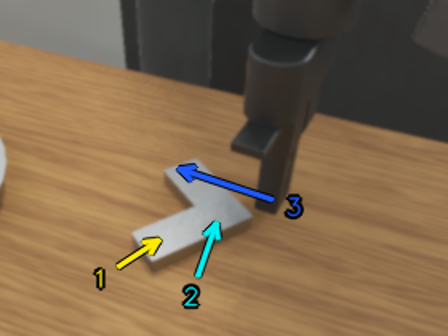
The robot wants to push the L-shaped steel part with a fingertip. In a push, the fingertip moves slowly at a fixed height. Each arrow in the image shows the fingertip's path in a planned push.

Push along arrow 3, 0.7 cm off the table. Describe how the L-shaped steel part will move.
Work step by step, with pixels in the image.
The push goes from [271, 199] to [180, 169].
In the image, it goes mostly left.
The center of mass is at [194, 214].
The push's line passes above the center of mass.
Pushing left, above the center of mass, turns it counterclockwise.
Answer: It slides, and turns counterclockwise by about 25° (seen from above).
